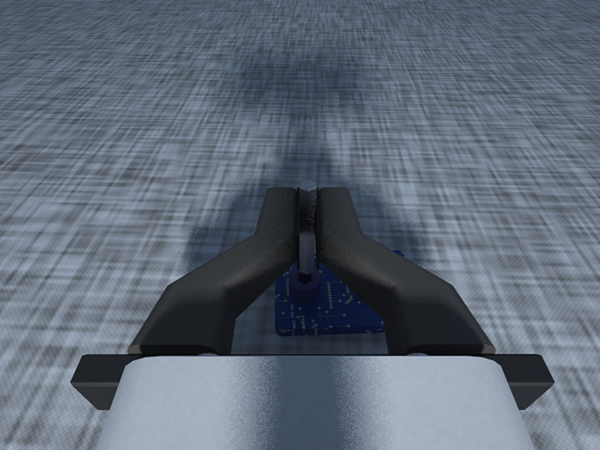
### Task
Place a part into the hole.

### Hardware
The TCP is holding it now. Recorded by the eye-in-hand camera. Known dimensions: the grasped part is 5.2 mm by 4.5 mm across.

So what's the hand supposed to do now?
Roll the part 2 degrees counterclockwise, as seen from its upper end. Shift the part 0.7 mm left. Then slide it straight in.
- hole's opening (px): [304, 276]
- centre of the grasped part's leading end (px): [306, 269]
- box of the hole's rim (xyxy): [297, 270, 311, 282]
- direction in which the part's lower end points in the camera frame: [0.00, 0.72, 0.69]
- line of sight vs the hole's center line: 38 degrees
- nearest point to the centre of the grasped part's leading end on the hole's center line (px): [304, 268]
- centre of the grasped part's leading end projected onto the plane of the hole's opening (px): [306, 277]
